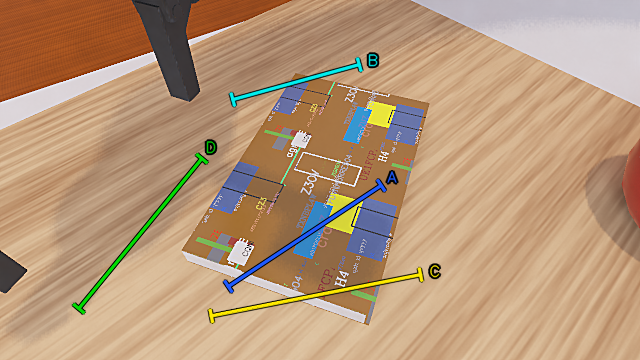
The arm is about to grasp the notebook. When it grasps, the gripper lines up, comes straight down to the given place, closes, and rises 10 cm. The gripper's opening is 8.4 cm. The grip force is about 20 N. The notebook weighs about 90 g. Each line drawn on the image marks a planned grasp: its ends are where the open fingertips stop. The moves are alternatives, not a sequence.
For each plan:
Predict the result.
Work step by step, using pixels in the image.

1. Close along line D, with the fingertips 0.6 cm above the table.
Open fingertips: (78, 308) and (201, 158)
Way in: clear.
Between the pads: nothing. They close 1.6 cm to the side of it.
Answer: The fingers miss it, and close on air.

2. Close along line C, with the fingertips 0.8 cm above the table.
Open fingertips: (211, 315) and (420, 274)
Way in: clear.
The fingers overlap it by 0.3 cm from their tips.
They meet a corner or a slope.
That's too steep for friction to hold.
Answer: It slips out as the fingers close.
